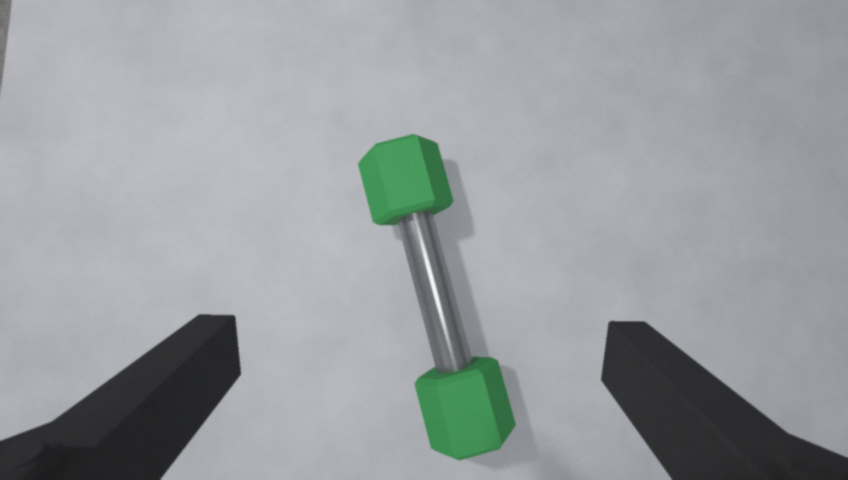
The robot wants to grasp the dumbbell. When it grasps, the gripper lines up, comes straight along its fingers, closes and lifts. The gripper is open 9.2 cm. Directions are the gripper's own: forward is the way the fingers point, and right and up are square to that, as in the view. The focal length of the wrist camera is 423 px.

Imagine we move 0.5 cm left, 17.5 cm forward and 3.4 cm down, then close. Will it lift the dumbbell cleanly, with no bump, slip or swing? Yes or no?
No

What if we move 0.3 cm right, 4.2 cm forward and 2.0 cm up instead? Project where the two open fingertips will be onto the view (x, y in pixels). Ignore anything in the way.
[294, 231] and [567, 236]

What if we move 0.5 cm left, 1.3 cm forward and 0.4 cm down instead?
[242, 337] and [567, 342]
